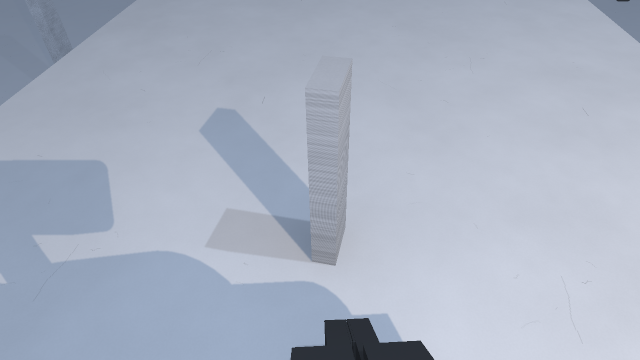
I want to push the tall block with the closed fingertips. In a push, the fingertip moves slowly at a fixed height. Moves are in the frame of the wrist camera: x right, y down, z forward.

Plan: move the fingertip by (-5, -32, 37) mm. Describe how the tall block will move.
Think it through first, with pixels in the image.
The push goes from (346, 331) to (332, 236).
In the image, it goes mostly up.
The center of mass is at (329, 172). Projected to the push's height, it's at (329, 219).
The push's line passes through the center of mass.
Pushing up, through the center of mass, slides it with almost no turn.
Answer: It slides along with almost no turn.

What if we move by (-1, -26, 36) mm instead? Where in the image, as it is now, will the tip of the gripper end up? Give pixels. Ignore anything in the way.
(339, 248)

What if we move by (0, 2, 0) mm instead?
(346, 336)

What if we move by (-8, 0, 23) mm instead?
(326, 313)

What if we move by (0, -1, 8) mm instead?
(345, 323)

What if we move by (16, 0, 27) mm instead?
(378, 309)

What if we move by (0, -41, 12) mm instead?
(345, 221)
